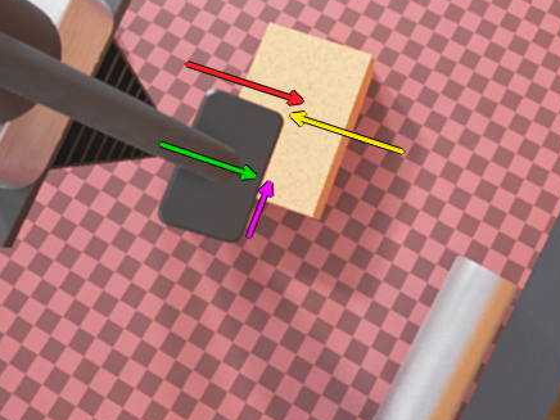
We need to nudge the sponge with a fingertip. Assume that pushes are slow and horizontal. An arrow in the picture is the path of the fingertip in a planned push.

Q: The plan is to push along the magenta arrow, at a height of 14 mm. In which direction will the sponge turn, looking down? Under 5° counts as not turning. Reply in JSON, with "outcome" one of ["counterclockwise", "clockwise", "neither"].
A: {"outcome": "neither"}
